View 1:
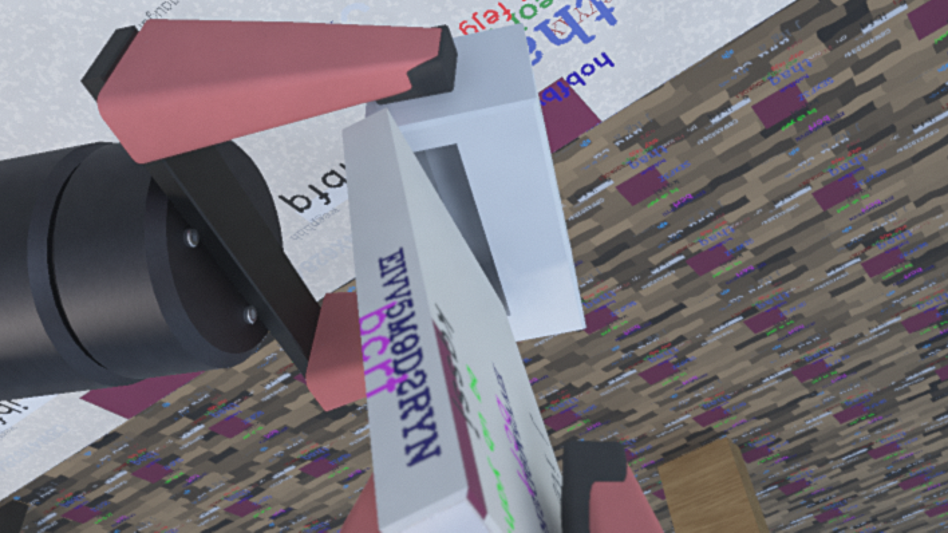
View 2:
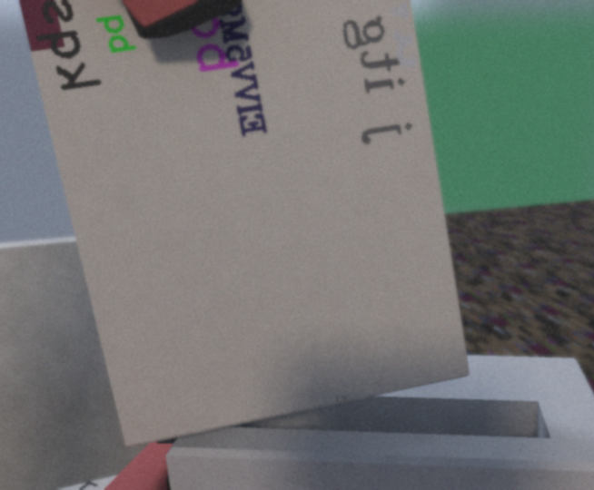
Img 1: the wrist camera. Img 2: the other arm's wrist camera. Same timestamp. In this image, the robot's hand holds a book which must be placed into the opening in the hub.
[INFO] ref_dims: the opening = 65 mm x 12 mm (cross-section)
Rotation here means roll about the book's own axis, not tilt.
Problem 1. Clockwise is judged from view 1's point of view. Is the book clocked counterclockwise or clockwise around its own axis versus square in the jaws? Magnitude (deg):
Counterclockwise, 24°
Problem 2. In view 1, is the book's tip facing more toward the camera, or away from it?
Away
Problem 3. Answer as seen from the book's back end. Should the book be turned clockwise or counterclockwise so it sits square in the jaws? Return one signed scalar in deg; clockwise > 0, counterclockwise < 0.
24
